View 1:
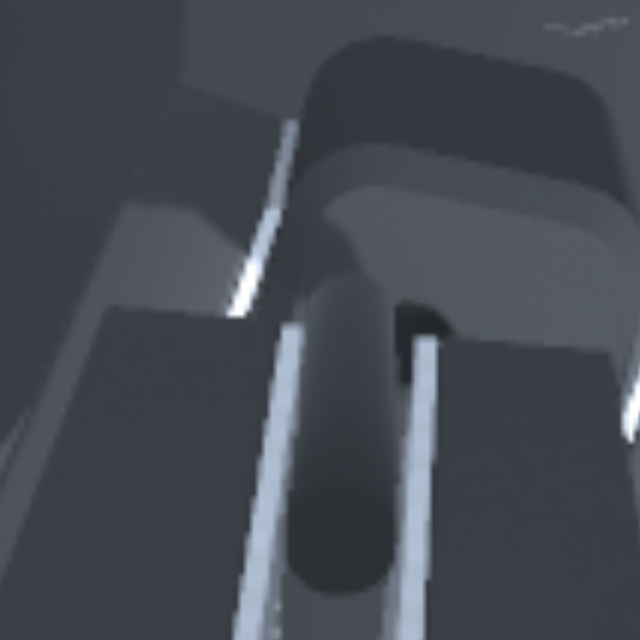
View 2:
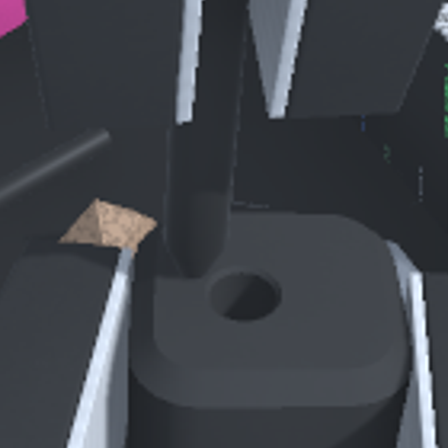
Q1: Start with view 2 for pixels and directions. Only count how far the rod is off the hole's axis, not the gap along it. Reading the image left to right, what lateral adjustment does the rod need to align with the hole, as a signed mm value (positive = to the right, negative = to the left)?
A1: +5 mm

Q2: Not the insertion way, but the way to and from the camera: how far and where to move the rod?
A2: 3 mm closer to the camera

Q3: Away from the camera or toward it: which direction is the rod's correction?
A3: Toward the camera.

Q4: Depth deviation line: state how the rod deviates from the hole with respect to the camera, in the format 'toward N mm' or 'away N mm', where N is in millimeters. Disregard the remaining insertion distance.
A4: away 3 mm

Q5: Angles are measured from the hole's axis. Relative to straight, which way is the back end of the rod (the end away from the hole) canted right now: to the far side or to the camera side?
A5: Far side

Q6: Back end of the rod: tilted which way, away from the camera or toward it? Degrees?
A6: Away from the camera, 3°

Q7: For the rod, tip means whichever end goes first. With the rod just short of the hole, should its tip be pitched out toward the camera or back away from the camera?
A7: Back away from the camera
